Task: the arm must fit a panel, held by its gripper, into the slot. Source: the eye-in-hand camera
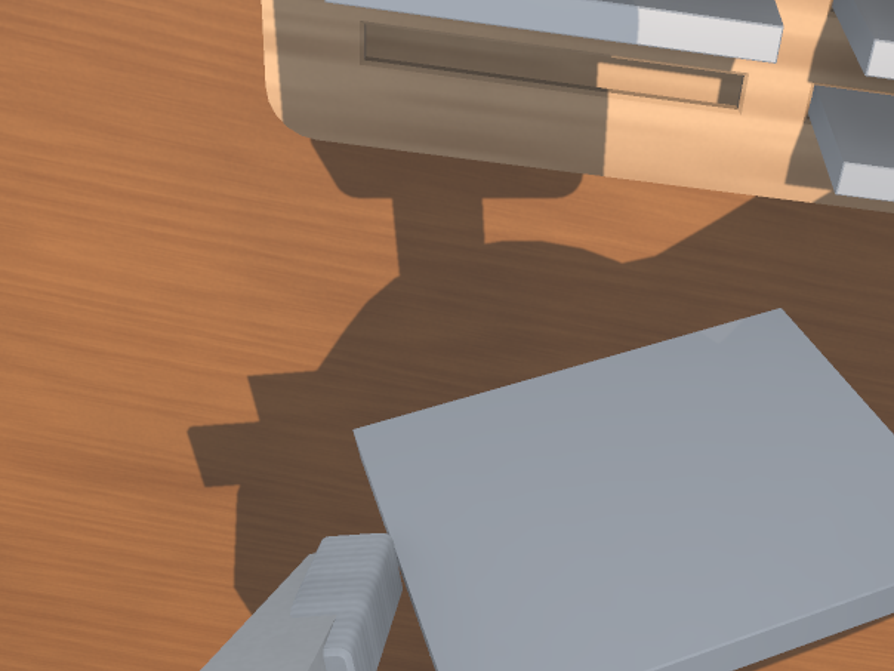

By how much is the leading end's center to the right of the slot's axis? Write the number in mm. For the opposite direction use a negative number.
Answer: 7.0
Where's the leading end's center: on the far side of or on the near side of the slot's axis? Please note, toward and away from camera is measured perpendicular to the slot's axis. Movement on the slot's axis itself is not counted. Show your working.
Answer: Leading end at [577, 379], slot at [554, 69]
Gap along the axis ≈ 51.9 mm
Pushed straight in, it lands at [588, 201]
Its miss has a component of 127.6 px to the far side
Scale that way ≈ 6.46 px/mm
Offset = 127.6 / 6.46 = 19.8 mm
Final answer: far side
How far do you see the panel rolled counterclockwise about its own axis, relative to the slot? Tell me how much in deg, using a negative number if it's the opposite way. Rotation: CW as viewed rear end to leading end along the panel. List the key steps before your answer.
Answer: Across its leading end, its midline runs from [356, 443] to [779, 321]
Matched to the slot, that would run from [351, 403] to [774, 359]
So it's rolled about 12° counterclockwise
Final answer: 12
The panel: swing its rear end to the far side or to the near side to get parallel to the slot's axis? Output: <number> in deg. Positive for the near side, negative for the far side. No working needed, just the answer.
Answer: 1
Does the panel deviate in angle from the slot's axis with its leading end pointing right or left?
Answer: left
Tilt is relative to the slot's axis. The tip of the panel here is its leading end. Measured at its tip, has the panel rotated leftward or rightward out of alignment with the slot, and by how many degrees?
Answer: Leftward, 22°
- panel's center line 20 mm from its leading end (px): [639, 481]
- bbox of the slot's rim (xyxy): [363, 25, 744, 111]
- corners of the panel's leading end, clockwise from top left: [352, 428], [780, 306], [779, 336], [360, 457]
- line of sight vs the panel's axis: 40 degrees
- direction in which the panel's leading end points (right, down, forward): [-0.37, -0.61, 0.70]
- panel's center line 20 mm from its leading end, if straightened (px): [571, 479]
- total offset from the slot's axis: 21.0 mm
